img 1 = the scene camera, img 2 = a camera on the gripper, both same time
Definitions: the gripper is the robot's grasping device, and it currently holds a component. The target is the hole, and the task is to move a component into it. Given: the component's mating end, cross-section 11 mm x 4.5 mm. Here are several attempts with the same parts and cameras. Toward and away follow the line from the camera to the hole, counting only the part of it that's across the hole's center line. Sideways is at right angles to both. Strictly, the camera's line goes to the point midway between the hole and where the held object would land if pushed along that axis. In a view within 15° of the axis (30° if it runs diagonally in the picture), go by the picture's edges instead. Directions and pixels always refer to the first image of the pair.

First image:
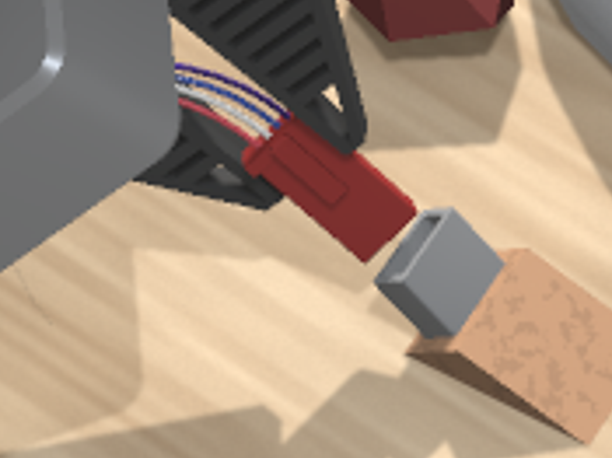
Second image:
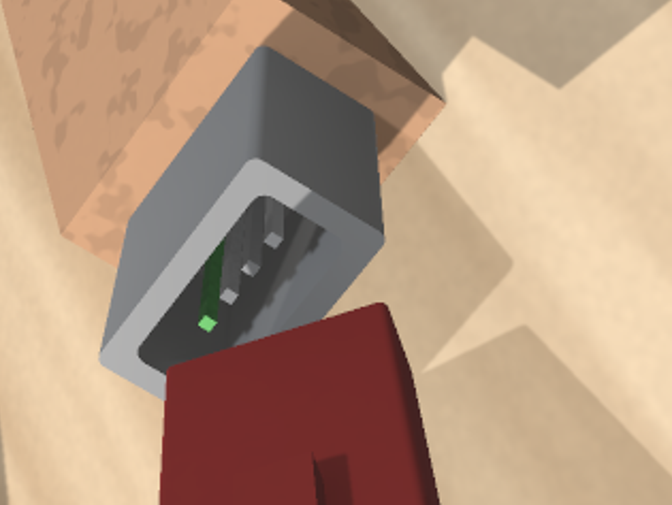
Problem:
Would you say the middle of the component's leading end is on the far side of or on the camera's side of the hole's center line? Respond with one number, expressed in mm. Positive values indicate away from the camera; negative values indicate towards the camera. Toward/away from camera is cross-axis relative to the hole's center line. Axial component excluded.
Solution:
+2.9

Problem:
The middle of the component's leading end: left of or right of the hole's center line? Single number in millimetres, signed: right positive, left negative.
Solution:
-1.3

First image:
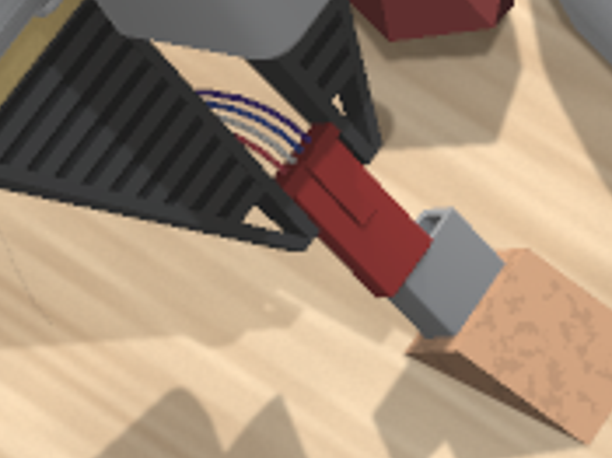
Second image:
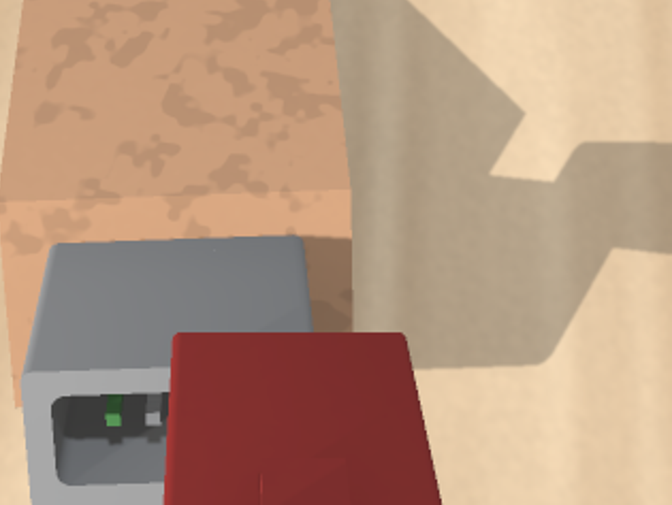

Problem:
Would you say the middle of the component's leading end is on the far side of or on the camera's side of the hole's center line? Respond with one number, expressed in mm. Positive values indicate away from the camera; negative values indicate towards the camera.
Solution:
-6.2

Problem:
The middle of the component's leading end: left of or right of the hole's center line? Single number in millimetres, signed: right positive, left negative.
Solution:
-3.3

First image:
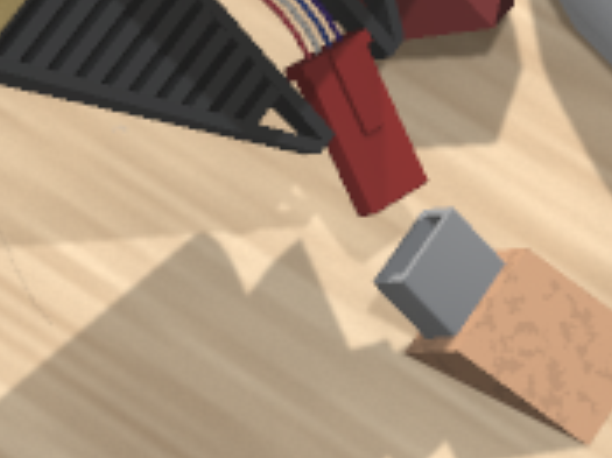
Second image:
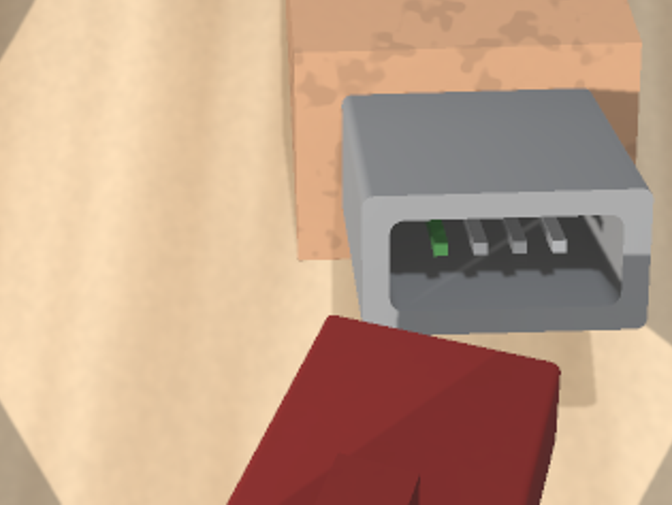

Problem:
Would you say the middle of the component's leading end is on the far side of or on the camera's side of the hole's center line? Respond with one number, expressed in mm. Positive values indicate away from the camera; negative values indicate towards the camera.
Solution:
+4.1

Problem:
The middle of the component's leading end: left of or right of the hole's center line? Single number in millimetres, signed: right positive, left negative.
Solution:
+2.5

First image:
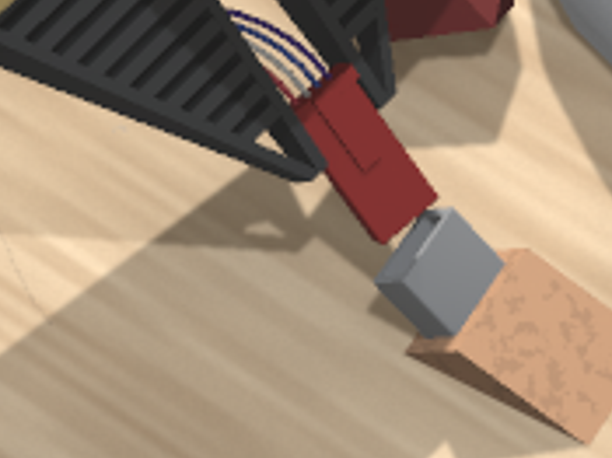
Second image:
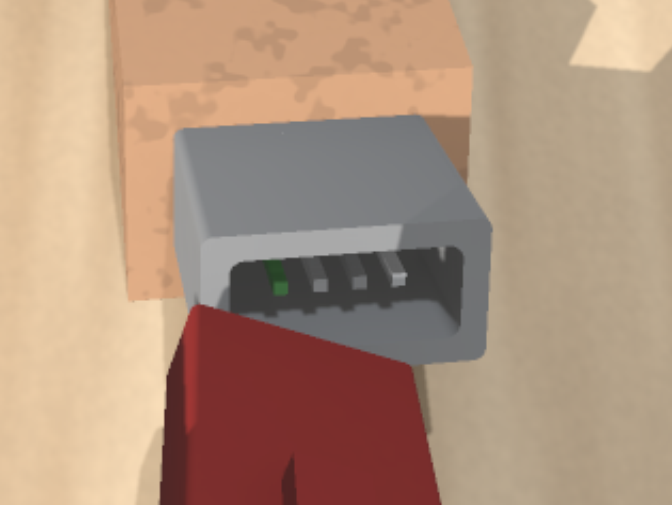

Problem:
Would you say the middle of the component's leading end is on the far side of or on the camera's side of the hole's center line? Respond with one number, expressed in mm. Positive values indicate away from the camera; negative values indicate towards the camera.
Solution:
+3.4

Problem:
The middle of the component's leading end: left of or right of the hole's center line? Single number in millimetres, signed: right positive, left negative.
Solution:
+1.8
